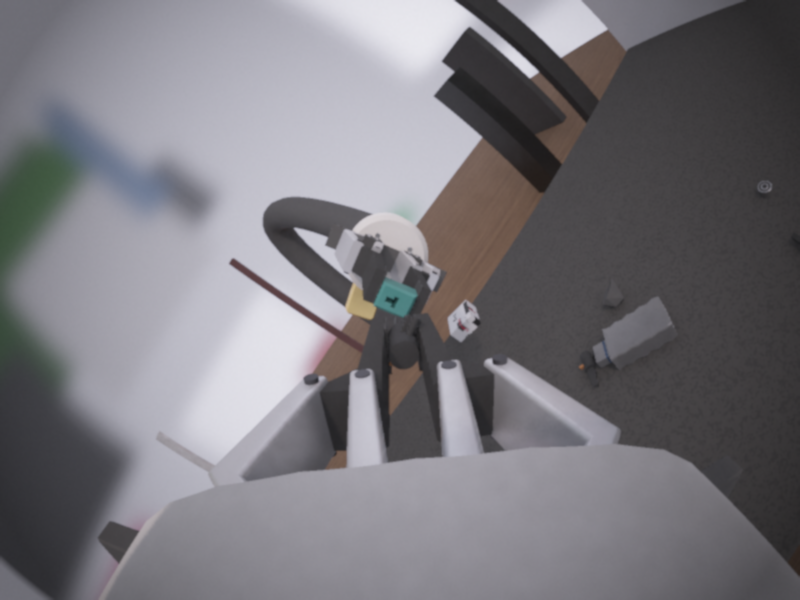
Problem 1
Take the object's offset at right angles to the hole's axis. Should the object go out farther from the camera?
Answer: No
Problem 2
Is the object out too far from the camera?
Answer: Yes
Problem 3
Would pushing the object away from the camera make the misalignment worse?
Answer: Yes
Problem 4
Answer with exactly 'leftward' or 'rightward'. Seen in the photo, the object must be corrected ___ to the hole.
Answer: leftward
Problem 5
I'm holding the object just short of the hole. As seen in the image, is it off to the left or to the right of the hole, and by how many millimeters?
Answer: To the right, 4 mm
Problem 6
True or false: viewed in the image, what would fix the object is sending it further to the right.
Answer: False
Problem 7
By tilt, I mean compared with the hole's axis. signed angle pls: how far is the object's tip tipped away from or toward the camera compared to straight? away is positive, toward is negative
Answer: +2°
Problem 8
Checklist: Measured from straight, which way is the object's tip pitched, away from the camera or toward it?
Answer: The tip is pitched 2° away from the camera.
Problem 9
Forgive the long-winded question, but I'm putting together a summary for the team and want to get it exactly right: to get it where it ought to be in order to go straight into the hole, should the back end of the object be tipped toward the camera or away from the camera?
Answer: Away
